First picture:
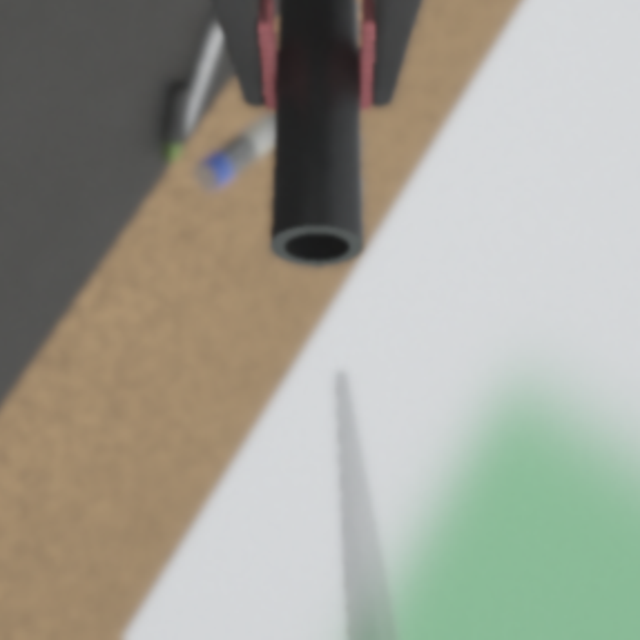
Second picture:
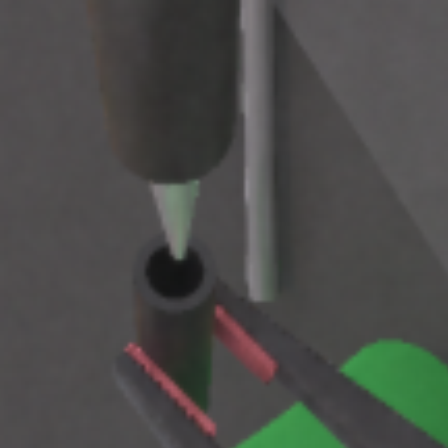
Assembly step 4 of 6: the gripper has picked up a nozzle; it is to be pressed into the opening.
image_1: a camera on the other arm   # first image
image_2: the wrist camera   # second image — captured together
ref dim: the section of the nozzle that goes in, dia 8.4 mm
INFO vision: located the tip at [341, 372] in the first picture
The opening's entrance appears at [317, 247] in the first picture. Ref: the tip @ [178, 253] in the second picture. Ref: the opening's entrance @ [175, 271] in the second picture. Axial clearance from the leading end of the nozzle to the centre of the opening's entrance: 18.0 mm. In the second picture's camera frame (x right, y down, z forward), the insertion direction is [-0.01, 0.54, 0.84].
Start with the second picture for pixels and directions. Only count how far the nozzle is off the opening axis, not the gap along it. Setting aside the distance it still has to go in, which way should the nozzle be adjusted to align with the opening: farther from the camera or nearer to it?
Farther
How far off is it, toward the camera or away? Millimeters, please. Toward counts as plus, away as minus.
+4.7 mm
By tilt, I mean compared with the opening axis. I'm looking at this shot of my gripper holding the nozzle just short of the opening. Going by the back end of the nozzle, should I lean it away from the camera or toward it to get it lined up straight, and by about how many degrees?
Away from the camera, 7°
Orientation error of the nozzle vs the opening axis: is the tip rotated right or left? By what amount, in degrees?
Right, 1 degree
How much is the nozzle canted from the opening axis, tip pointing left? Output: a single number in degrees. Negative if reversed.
-1
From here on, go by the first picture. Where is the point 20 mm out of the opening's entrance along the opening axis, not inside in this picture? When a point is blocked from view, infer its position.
[316, 398]
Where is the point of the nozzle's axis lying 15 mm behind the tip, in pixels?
[356, 504]
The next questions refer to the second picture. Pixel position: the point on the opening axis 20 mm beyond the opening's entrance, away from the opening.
[175, 216]
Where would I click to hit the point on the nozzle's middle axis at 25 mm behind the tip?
[175, 200]
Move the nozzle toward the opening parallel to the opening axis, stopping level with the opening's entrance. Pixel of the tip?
[178, 301]
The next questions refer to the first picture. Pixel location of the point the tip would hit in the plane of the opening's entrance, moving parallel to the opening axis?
[339, 235]
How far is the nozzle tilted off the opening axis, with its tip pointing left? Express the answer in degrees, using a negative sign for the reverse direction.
6
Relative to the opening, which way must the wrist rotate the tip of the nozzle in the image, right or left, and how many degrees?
Right, 6 degrees
